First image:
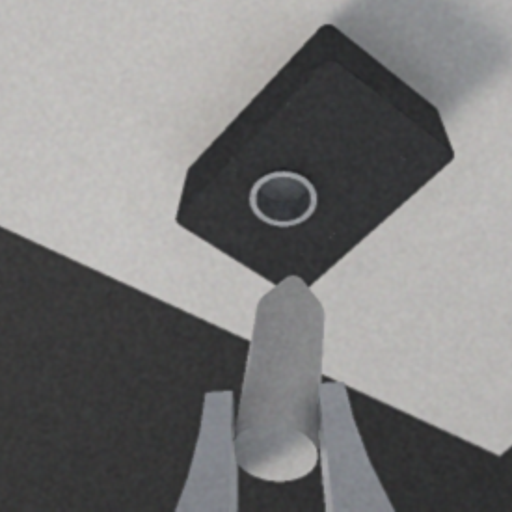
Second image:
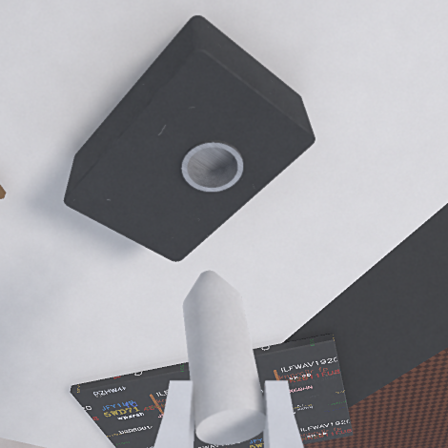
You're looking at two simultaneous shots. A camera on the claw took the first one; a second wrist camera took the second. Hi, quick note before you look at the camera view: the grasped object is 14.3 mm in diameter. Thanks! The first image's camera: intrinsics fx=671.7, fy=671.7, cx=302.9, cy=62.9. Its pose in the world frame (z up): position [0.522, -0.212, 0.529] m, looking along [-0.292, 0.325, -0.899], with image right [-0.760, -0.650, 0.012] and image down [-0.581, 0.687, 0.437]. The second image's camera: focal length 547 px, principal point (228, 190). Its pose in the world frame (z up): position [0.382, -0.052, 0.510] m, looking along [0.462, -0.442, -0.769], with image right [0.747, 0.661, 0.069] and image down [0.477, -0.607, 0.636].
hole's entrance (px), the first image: (283, 199)
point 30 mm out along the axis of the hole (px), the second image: (218, 238)
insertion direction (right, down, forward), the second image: [-0.07, -0.64, 0.77]
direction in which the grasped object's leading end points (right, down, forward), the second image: [-0.15, -0.64, 0.75]
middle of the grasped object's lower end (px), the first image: (293, 283)

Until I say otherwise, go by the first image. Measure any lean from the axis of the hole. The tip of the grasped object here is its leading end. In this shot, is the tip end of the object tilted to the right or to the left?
It's tilted to the right.

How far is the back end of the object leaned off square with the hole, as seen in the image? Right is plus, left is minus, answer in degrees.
-5°
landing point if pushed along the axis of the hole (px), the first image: (293, 182)
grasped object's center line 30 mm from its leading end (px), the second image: (225, 384)
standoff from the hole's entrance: 37 mm
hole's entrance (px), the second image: (212, 168)

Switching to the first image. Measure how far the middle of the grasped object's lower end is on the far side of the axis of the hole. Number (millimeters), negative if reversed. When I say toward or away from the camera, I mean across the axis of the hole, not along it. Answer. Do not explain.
-6

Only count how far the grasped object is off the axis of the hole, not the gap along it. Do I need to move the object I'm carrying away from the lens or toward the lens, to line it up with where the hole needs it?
I need to move it away from the lens.

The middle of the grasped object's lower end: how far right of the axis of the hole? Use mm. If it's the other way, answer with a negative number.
3
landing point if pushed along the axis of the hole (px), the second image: (203, 183)
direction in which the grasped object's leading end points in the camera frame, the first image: [0.07, -0.42, 0.90]
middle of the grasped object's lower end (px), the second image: (208, 276)
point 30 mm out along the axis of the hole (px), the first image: (281, 279)

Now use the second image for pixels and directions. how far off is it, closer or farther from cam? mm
farther, 6 mm
